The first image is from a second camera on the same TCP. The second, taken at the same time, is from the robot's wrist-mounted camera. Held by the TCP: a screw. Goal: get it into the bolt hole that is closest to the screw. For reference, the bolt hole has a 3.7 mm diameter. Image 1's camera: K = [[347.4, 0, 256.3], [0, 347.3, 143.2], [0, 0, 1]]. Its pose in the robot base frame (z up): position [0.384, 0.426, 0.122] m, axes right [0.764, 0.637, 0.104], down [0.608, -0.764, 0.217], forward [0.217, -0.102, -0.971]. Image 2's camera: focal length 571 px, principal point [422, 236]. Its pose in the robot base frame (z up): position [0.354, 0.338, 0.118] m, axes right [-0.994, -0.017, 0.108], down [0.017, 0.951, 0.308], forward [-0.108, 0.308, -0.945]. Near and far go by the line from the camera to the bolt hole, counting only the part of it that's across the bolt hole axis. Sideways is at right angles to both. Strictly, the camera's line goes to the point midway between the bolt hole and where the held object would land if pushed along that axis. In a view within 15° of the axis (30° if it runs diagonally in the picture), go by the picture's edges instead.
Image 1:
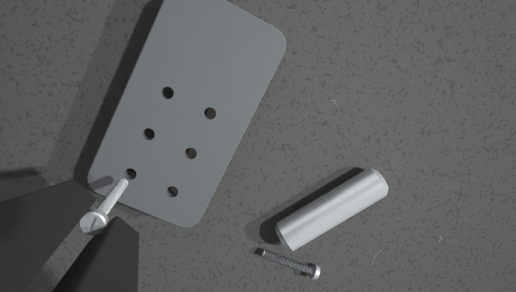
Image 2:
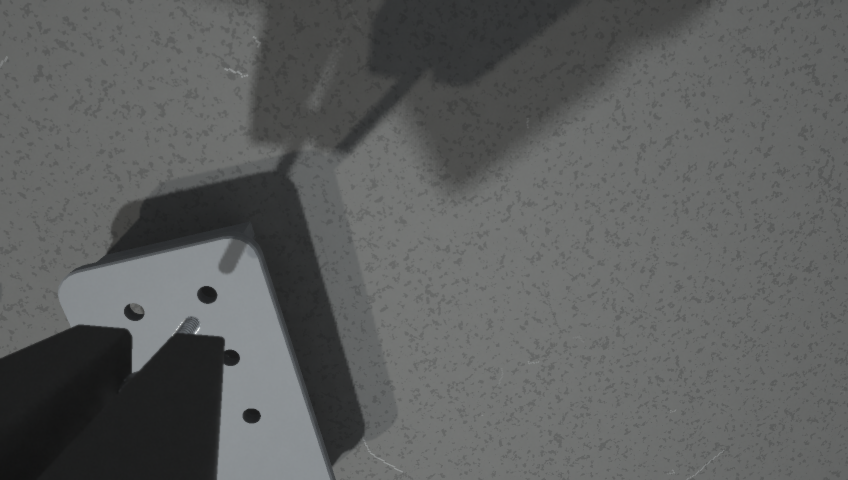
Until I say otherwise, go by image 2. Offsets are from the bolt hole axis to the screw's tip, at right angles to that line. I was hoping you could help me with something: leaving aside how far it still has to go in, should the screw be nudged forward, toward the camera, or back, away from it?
forward
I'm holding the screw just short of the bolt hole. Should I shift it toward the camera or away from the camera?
I should shift it toward the camera.
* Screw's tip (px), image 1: [123, 183]
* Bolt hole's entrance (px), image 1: [130, 174]
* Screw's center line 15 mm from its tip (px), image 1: [105, 206]
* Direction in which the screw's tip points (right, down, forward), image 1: [-0.09, -0.26, 0.96]
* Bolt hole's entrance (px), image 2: [207, 294]
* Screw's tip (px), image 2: [192, 323]
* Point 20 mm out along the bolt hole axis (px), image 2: [175, 346]
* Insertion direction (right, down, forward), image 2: [-0.11, -0.31, 0.95]
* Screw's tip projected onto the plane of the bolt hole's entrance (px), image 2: [207, 298]
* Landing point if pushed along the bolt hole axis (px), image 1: [132, 172]
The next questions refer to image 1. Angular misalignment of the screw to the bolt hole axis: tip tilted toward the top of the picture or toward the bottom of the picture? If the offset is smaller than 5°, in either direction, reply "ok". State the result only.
ok
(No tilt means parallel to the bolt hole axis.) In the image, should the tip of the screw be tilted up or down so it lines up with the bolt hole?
down
